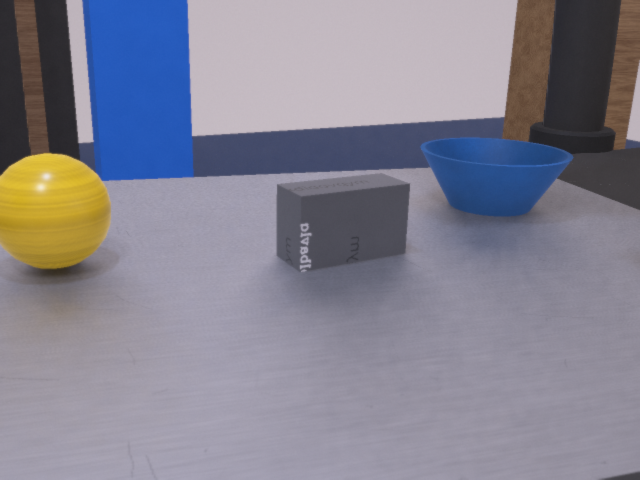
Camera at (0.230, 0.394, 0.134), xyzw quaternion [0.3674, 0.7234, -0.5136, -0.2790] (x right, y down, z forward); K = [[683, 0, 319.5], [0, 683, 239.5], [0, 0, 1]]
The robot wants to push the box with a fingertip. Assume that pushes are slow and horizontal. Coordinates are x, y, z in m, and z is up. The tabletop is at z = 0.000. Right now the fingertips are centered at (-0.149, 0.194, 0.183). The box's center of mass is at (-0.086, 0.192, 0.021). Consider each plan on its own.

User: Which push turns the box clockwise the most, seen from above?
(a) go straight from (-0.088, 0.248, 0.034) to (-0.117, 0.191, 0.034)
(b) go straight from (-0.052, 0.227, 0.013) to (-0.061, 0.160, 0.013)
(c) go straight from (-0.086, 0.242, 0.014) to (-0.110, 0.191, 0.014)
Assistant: (b)

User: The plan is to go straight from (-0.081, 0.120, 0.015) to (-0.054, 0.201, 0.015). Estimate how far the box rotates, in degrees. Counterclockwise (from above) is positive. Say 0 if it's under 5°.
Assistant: 57

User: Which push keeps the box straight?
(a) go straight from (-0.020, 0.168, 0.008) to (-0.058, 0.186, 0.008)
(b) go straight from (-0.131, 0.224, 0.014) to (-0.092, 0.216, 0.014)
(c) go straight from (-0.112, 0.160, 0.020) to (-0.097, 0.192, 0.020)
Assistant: (a)
